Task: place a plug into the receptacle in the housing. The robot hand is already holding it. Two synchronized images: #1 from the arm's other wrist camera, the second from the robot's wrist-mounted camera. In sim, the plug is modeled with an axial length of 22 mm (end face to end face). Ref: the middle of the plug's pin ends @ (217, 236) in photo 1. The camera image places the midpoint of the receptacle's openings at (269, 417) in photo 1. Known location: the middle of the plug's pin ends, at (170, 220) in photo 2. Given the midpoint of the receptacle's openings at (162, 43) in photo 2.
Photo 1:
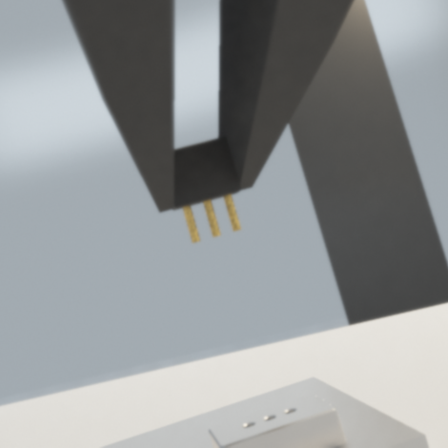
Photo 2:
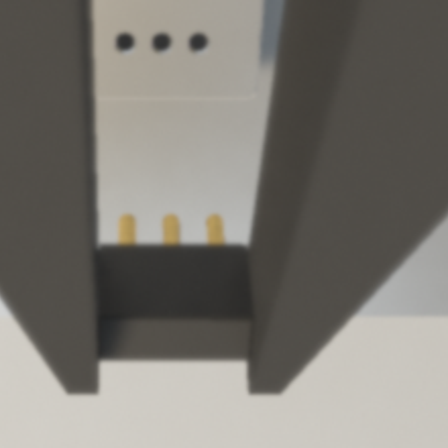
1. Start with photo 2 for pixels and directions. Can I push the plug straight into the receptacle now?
Yes. It's lined up and straight, so push it straight in.
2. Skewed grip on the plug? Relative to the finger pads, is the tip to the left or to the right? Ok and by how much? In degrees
0°
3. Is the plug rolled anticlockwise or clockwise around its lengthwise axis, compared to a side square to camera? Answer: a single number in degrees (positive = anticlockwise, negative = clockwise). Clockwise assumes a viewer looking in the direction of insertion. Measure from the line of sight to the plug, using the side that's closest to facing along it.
-3
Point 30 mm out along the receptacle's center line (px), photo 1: (233, 291)
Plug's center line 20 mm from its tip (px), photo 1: (194, 155)
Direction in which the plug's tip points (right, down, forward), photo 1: [0.27, 0.96, -0.08]
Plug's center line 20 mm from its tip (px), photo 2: (174, 327)
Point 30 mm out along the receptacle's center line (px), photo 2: (167, 159)
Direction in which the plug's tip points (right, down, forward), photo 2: [0.00, -0.72, 0.69]
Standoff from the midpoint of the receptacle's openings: 43 mm
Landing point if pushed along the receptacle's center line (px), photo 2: (163, 43)
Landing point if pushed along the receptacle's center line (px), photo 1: (269, 418)
